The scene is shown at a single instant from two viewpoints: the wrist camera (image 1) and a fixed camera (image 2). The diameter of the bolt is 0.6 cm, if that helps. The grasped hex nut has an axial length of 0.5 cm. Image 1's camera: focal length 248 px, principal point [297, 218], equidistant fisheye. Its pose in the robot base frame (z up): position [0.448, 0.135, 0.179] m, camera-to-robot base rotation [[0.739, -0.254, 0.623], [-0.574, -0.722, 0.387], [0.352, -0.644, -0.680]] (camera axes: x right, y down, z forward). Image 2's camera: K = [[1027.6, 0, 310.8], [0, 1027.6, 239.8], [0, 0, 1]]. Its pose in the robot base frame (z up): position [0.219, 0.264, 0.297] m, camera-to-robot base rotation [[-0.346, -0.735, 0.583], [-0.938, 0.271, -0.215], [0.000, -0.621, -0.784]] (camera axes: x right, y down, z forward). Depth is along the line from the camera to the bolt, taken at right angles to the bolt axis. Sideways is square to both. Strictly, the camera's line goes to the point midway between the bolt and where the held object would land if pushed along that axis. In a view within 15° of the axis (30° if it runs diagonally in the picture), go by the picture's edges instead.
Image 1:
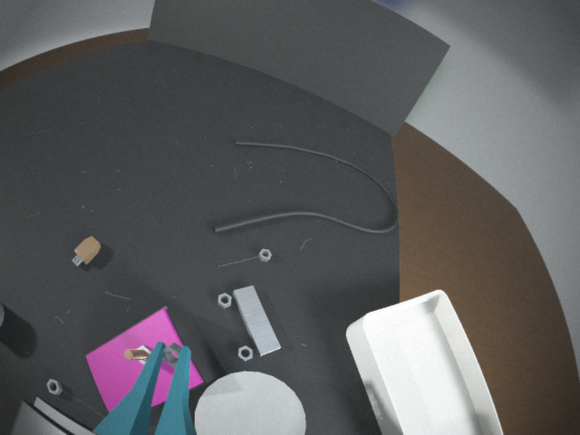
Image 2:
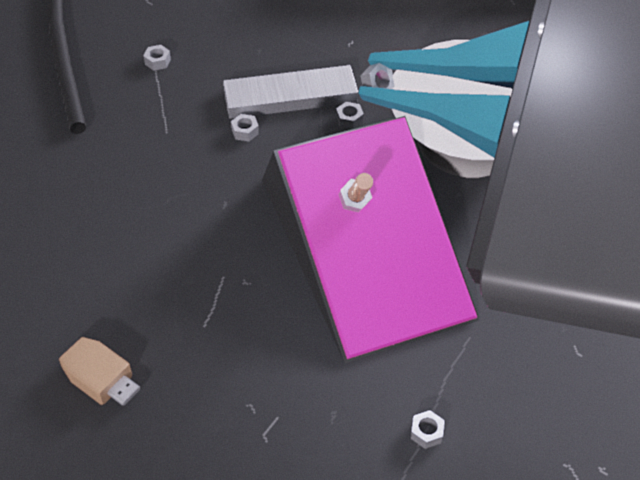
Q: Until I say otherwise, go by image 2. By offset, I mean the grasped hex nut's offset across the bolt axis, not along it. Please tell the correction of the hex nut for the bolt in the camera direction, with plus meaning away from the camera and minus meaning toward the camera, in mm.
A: -29.7 mm
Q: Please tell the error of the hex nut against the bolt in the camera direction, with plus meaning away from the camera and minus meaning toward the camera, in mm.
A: +29.7 mm
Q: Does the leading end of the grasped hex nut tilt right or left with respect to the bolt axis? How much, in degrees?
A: Left, 28 deg
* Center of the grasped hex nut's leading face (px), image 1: [177, 352]
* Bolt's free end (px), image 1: [128, 354]
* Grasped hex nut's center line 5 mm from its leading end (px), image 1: [172, 357]
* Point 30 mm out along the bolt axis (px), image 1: [87, 351]
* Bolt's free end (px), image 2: [364, 181]
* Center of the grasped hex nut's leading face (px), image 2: [372, 82]
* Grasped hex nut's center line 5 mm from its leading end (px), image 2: [382, 79]
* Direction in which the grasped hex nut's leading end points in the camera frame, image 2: [-0.57, 0.04, 0.82]
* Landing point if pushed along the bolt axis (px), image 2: [369, 88]
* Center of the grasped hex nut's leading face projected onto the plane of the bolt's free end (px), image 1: [182, 352]
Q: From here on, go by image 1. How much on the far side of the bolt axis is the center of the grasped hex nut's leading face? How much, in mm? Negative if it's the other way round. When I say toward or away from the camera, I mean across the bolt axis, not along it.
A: -32.9
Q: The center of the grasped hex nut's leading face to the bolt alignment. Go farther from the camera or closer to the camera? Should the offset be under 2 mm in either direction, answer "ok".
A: Farther
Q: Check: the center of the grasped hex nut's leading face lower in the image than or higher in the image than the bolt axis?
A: Higher
